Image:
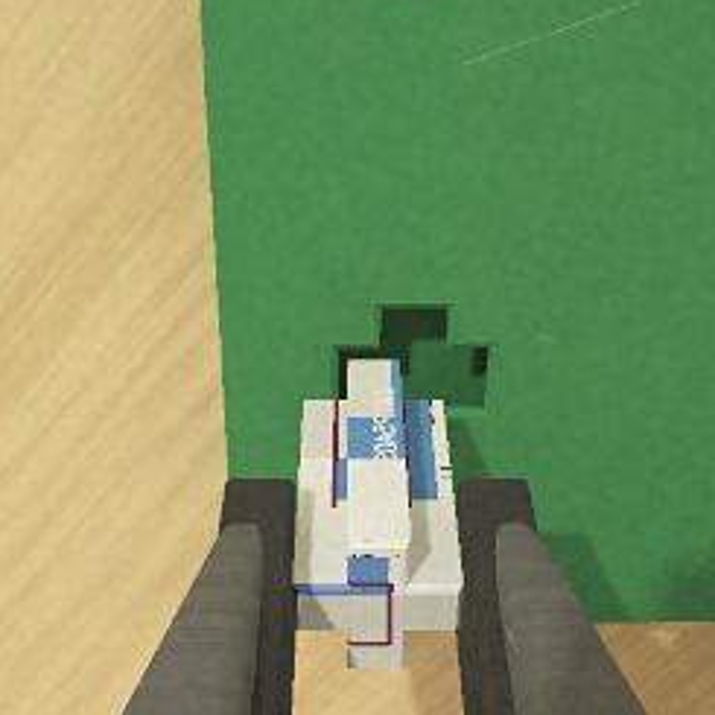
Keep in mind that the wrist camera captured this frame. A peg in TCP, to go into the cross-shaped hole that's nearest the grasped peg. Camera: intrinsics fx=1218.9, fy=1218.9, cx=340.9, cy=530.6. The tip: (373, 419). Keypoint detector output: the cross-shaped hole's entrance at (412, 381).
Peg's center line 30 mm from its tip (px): (376, 580)
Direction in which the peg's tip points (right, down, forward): [0.01, -0.60, 0.80]
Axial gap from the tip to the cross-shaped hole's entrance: 7.8 mm
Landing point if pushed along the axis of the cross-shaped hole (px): (371, 391)
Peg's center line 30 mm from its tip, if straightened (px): (379, 555)
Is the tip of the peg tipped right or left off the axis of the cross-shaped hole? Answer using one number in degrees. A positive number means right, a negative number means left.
0.9
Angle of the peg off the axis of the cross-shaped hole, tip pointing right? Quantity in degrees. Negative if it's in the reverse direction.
0.9
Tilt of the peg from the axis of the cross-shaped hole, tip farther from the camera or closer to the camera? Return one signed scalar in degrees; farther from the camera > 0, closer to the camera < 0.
-5.8
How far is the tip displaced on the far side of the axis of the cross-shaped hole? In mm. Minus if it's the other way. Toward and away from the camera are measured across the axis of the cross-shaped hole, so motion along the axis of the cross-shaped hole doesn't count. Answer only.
0.9
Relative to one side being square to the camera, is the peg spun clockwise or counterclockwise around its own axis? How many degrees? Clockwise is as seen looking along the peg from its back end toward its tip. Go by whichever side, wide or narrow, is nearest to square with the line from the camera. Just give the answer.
Clockwise, 1.8°
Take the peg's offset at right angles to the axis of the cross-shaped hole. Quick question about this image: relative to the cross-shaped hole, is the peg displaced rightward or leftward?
It's displaced leftward.
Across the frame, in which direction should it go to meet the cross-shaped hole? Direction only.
right
